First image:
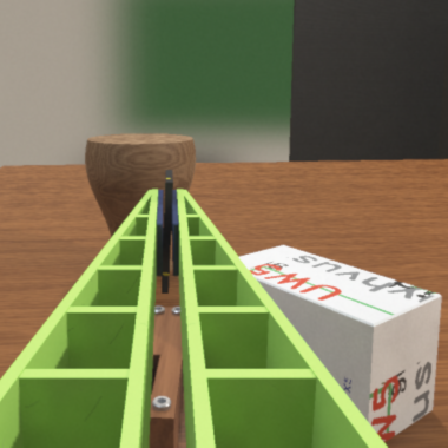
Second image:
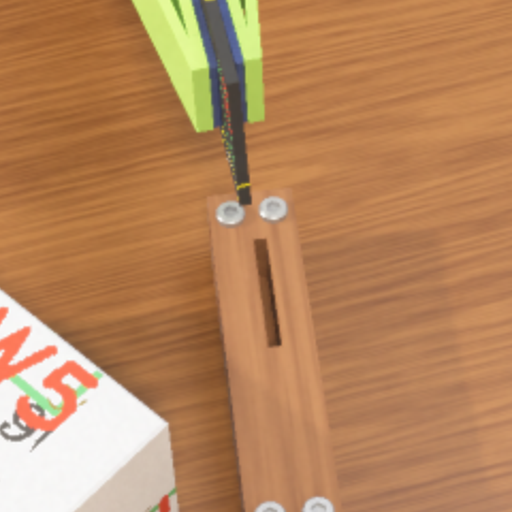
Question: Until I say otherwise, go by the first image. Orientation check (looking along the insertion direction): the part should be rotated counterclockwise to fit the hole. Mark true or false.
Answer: False

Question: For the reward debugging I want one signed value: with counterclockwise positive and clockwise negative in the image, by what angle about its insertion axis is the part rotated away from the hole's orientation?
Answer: 5°

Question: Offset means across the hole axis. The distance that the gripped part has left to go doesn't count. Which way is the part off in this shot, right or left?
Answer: It's off to the right.

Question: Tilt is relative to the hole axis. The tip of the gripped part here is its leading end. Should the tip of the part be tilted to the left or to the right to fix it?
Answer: The tip should be tilted to the right.

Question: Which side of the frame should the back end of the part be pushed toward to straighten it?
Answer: Left

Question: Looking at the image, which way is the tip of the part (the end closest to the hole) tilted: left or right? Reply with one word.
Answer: left

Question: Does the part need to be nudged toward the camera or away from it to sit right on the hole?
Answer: Away from it
